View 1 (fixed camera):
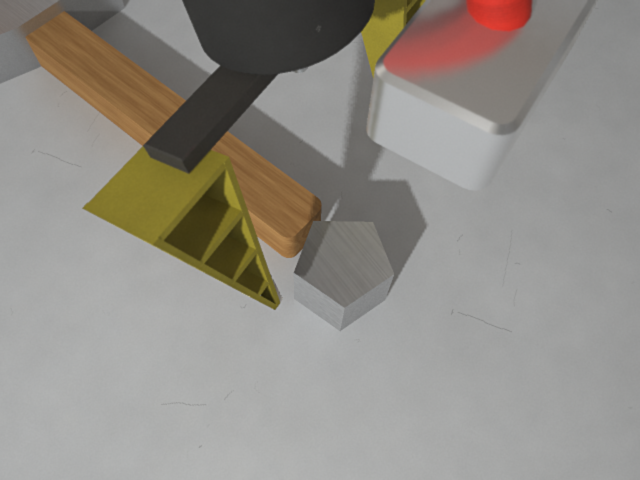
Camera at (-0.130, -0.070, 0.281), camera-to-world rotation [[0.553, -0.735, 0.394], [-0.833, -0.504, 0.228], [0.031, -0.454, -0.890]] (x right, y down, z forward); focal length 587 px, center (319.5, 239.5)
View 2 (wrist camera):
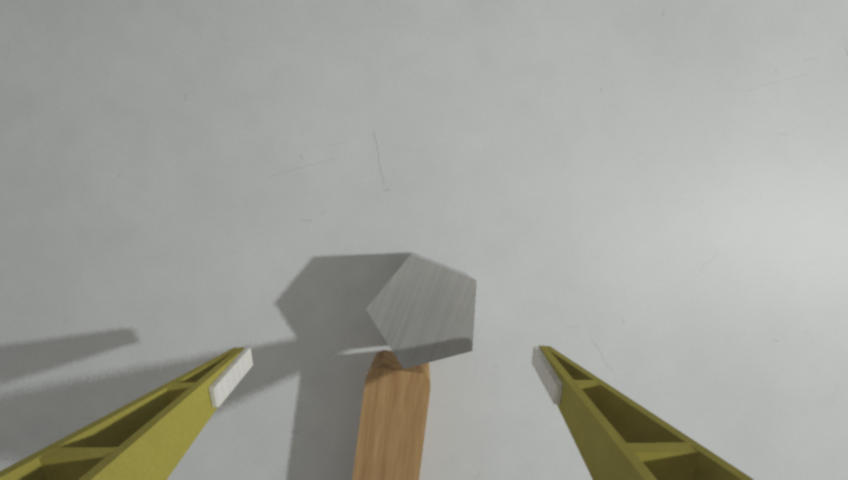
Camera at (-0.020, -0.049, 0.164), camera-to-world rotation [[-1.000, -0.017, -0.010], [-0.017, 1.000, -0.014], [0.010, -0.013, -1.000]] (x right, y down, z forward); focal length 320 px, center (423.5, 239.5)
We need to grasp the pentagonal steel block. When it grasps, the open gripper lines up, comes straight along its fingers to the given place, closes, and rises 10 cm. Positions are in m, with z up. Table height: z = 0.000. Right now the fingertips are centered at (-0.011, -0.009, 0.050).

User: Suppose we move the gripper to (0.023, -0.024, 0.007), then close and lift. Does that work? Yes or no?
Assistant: No

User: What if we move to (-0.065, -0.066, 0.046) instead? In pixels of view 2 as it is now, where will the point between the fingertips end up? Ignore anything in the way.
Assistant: (544, 201)

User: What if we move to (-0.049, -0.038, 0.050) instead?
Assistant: (501, 277)

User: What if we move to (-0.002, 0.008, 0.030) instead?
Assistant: (375, 380)

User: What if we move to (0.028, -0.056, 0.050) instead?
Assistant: (286, 223)

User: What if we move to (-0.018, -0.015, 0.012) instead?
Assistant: (415, 315)

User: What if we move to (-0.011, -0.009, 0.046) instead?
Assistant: (393, 352)
